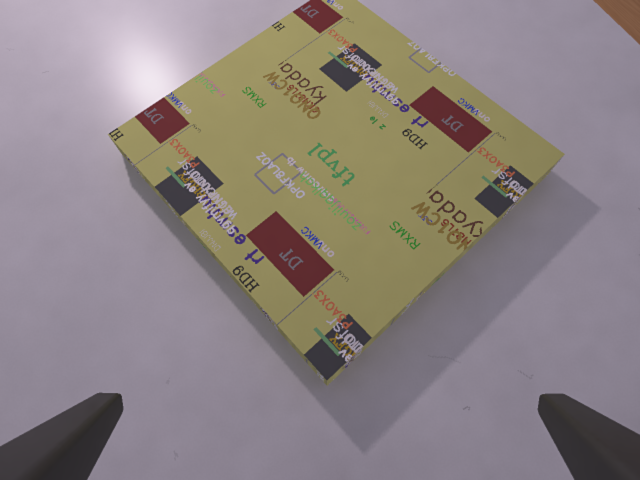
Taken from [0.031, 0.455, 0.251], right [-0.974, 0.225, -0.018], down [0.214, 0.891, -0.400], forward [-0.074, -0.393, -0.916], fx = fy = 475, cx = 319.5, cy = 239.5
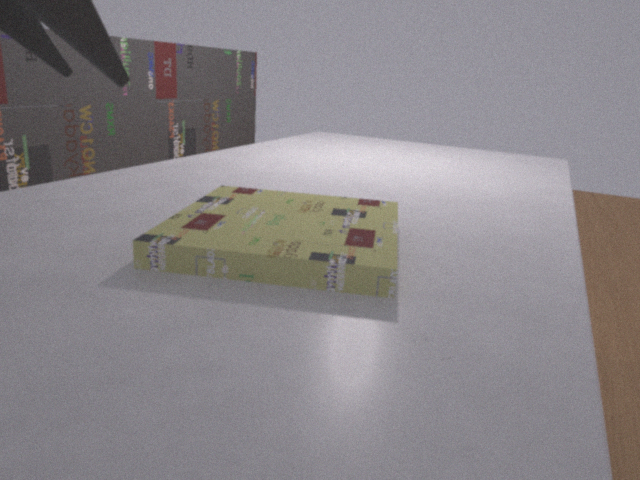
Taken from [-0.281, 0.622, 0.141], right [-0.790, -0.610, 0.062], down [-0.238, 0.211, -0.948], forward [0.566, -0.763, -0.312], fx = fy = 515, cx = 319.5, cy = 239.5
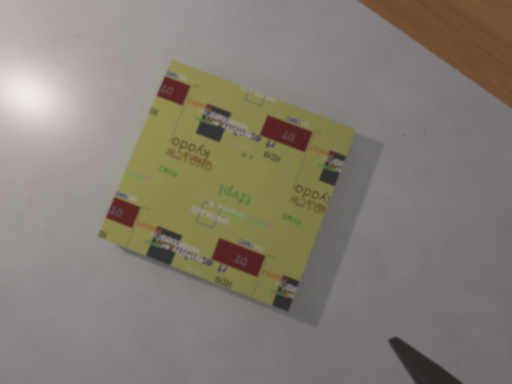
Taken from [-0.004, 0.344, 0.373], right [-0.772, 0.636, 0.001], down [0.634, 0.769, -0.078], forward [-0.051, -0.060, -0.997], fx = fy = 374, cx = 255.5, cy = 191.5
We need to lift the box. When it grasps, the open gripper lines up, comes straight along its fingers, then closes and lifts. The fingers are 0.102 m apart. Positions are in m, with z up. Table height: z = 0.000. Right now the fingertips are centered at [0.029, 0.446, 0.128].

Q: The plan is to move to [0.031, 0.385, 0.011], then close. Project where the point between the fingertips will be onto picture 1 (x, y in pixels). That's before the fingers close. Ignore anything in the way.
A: [297, 303]

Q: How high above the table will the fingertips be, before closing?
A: 0.011 m

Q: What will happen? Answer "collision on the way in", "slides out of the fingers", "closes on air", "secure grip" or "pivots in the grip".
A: collision on the way in

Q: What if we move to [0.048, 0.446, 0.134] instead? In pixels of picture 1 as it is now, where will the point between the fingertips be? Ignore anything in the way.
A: [248, 420]

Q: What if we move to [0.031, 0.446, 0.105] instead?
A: [322, 411]

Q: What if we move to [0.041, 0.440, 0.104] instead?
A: [283, 400]

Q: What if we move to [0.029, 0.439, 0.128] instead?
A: [322, 374]
